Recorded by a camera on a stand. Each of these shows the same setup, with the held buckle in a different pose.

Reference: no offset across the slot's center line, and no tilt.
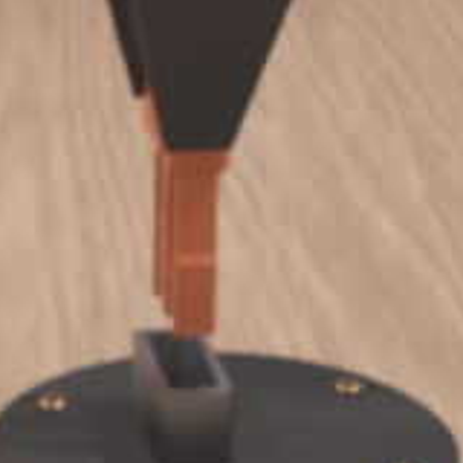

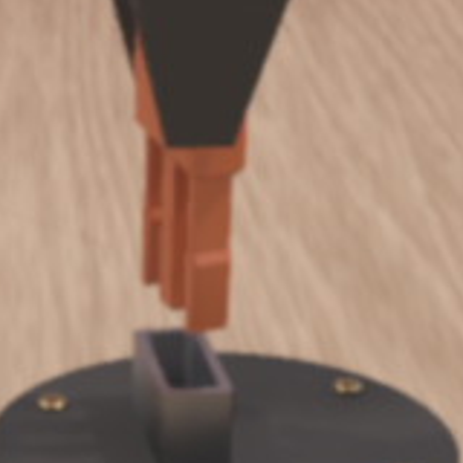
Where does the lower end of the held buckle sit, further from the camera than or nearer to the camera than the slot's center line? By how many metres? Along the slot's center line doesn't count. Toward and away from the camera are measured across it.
Nearer, 0.0006 m

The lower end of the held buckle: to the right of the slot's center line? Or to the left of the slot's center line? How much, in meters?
Right, 0.0001 m

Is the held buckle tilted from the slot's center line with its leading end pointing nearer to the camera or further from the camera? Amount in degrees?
Further, 5°
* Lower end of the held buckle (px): [183, 303]
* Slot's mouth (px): [181, 359]

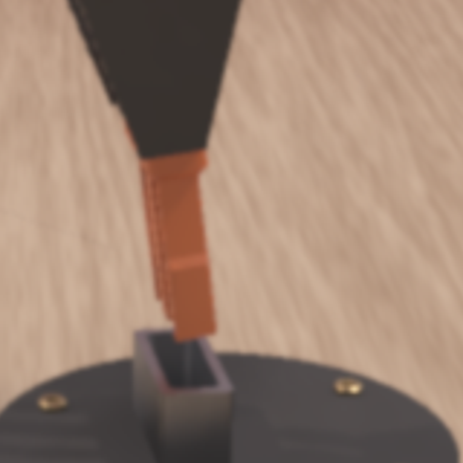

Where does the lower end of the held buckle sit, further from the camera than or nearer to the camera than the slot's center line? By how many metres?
Nearer, 0.0023 m

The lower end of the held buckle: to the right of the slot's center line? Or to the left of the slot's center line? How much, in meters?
Right, 0.0005 m

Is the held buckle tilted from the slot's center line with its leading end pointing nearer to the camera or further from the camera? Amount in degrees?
Further, 1°
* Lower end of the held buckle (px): [185, 314]
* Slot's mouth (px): [181, 359]

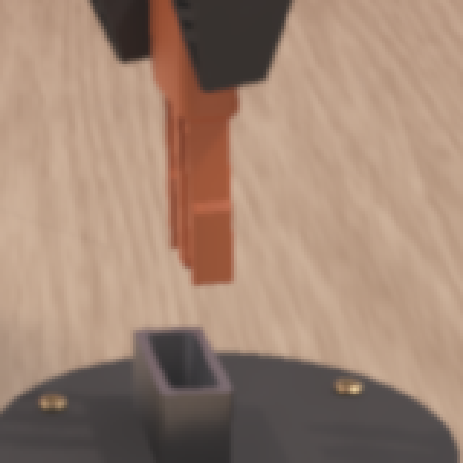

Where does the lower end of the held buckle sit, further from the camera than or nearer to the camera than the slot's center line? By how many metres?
Further, 0.0011 m

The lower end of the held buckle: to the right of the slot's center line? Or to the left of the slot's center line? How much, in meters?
Right, 0.0029 m

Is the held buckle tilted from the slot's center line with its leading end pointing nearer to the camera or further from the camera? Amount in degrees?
Nearer, 1°
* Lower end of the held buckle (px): [201, 263]
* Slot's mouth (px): [181, 359]

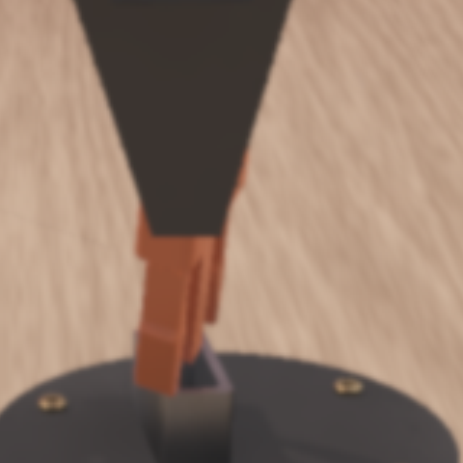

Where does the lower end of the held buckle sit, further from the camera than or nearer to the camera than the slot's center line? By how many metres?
Nearer, 0.0063 m

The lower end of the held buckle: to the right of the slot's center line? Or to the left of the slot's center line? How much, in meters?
Left, 0.0009 m

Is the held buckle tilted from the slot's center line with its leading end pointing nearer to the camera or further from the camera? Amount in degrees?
Further, 21°
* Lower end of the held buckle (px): [176, 350]
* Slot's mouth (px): [181, 359]

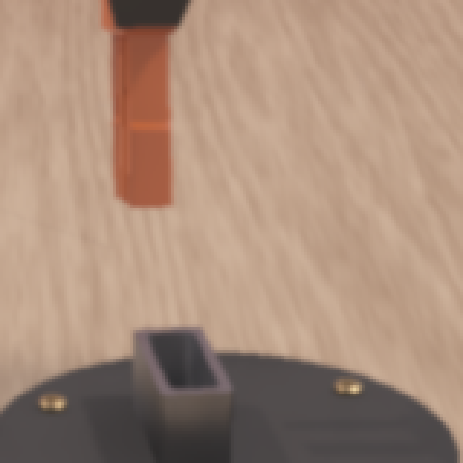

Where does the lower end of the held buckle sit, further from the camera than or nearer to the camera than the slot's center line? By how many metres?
Further, 0.0036 m

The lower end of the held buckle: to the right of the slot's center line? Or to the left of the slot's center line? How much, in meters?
Left, 0.0070 m

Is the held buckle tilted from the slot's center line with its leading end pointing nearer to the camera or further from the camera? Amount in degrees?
Nearer, 14°
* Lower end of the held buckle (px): [142, 202]
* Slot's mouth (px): [181, 359]

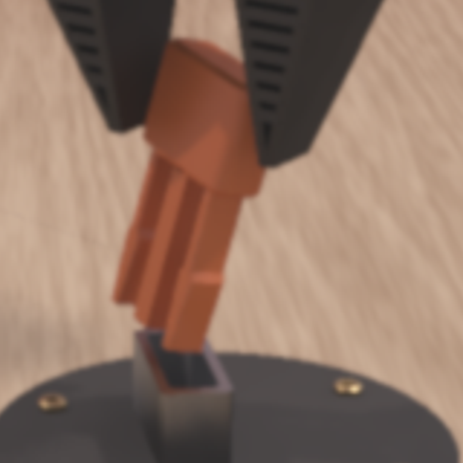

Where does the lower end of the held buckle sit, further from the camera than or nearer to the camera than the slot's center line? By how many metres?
Further, 0.0067 m

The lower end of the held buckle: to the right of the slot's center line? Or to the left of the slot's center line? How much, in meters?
Left, 0.0045 m

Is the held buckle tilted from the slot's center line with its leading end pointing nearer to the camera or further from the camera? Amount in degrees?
Nearer, 3°
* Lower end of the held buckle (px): [155, 325]
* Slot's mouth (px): [181, 359]
